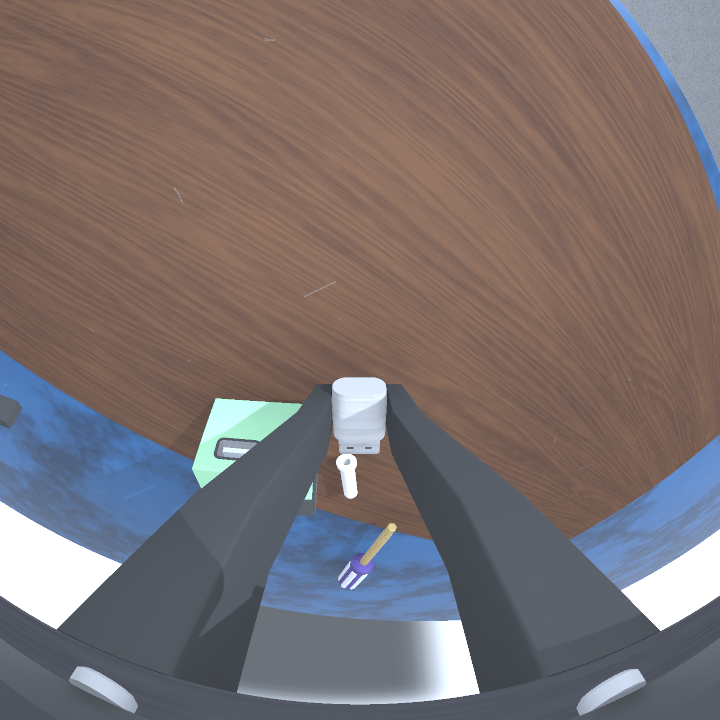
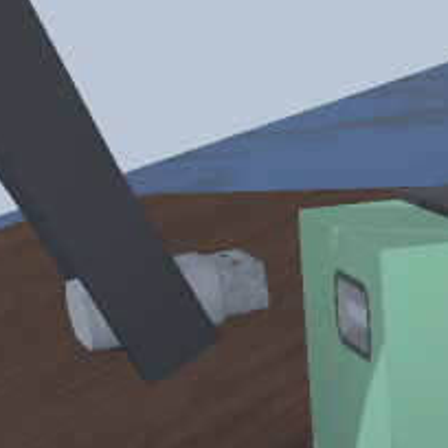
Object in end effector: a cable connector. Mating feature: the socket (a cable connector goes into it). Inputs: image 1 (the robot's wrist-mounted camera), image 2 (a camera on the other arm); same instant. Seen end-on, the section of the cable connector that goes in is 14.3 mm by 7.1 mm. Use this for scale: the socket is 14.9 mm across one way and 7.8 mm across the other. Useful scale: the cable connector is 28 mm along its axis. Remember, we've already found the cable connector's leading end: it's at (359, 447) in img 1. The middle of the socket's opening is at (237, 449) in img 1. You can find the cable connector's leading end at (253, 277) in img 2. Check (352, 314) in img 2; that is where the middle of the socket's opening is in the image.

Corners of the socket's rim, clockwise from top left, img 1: (220, 439), (258, 442), (255, 459), (215, 455)
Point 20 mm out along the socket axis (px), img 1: (227, 412)
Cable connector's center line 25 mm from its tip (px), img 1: (359, 392)
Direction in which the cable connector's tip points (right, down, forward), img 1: [0.00, 0.84, 0.55]
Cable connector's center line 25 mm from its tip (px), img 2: (95, 311)
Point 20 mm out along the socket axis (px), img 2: (200, 330)
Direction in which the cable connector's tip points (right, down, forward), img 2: [0.95, -0.21, 0.22]
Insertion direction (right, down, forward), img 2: [0.98, -0.10, 0.16]
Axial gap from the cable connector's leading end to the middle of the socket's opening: 3.8 mm
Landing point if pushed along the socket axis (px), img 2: (277, 274)
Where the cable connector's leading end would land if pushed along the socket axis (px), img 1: (358, 453)

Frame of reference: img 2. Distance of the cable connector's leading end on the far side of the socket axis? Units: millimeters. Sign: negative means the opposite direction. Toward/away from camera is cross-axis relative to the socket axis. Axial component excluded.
44.4

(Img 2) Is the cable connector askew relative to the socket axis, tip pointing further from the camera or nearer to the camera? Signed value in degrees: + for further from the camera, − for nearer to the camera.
4

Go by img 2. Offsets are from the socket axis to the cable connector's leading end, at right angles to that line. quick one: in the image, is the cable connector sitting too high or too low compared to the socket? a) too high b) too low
a

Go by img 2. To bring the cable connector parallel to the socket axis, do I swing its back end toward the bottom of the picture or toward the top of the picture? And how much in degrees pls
Up, 6°

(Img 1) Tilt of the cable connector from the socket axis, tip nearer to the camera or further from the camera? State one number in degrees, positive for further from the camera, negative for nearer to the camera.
-6

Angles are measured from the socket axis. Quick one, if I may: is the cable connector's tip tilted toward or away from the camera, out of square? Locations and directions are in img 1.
Toward
